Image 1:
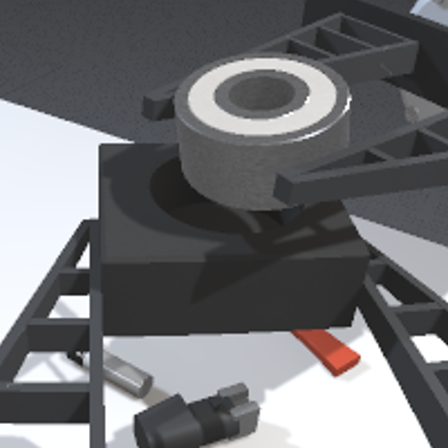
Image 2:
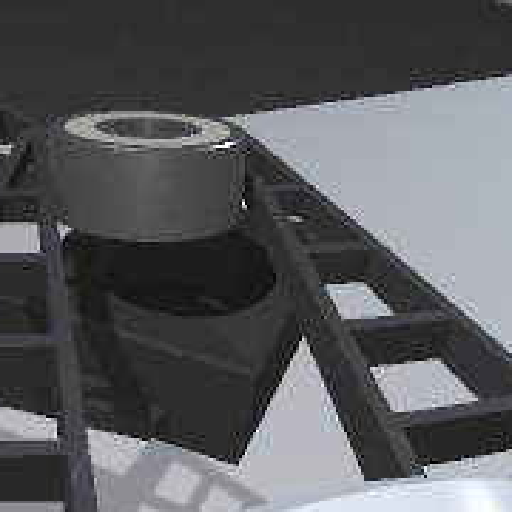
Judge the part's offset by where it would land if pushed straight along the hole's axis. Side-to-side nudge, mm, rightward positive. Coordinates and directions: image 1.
-7.0 mm
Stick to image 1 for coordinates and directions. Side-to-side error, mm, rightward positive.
7.0 mm
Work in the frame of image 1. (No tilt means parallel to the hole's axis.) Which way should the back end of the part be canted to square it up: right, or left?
It should be canted right.
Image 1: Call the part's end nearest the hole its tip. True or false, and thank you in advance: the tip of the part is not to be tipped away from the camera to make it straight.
True
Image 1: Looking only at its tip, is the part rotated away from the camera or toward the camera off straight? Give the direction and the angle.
Away from the camera, 7.8°
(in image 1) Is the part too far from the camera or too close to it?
Too close to the camera, by 5.4 mm.
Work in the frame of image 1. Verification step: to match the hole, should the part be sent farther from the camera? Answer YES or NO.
YES
